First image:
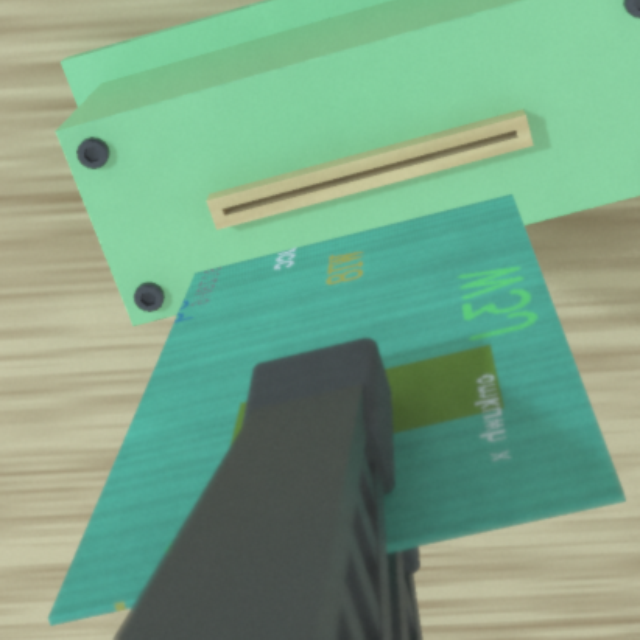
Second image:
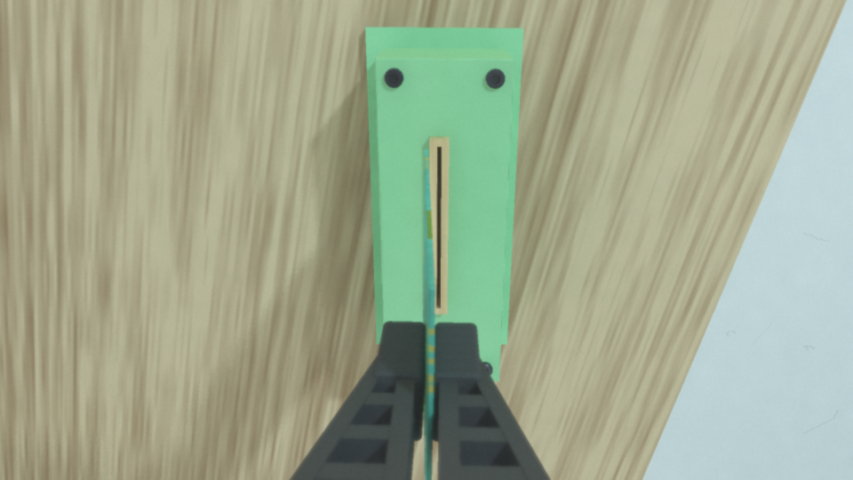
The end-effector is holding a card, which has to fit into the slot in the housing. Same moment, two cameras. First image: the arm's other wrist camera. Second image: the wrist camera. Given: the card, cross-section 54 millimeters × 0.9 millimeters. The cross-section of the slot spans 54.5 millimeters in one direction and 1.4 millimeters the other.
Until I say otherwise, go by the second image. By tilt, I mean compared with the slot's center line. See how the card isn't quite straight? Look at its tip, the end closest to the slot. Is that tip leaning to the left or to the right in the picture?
Left

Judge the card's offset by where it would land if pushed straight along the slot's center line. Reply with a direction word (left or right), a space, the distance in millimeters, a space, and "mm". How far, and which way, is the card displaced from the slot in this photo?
left 4.0 mm

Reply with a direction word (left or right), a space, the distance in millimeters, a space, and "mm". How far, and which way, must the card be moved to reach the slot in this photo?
right 4.0 mm

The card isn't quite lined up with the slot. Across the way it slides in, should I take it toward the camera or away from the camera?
away

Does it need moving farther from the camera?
Yes.
